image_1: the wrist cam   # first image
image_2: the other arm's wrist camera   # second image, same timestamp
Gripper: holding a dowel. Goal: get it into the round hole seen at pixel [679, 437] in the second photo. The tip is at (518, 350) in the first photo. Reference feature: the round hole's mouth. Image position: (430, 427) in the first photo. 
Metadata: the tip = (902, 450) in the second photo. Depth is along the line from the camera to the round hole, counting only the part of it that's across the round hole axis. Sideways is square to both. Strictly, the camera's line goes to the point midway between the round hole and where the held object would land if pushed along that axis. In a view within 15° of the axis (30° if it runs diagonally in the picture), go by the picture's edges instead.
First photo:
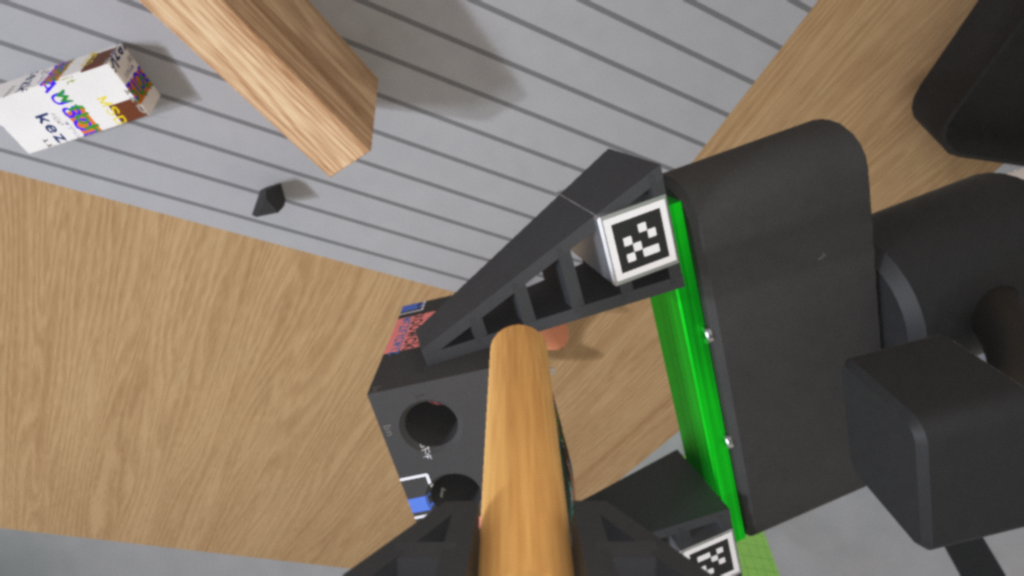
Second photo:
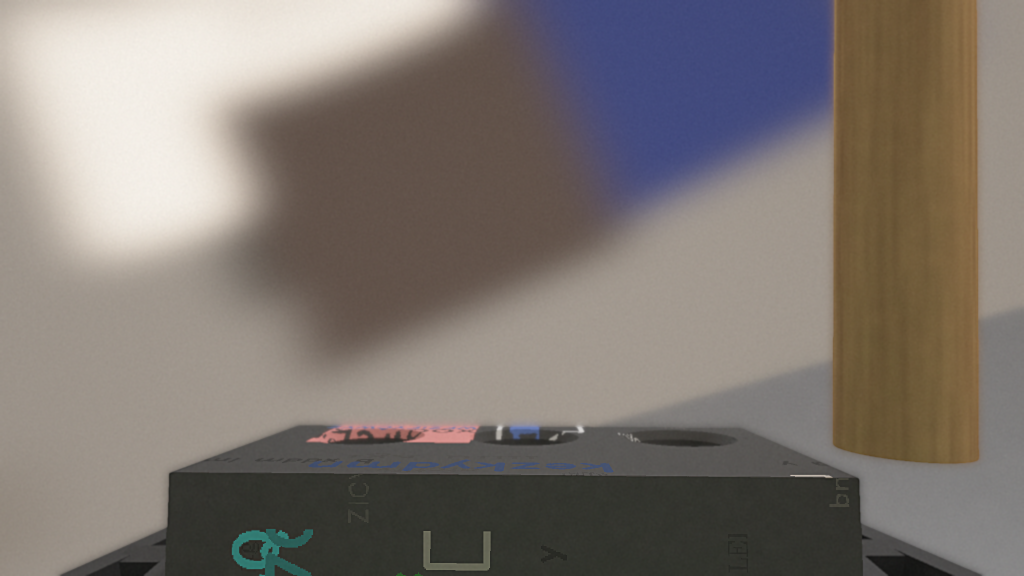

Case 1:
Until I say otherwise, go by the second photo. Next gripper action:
Move the dowel 23.5 mm left and 18.4 mm away from the camera. Then guide it straight in.
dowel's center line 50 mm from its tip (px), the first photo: (523, 500)
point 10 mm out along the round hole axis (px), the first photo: (425, 453)
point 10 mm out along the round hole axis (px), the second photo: (678, 363)
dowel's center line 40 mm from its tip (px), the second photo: (902, 46)
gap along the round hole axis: 2.6 mm
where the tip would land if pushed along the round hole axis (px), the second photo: (903, 477)
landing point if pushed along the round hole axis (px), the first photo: (518, 345)
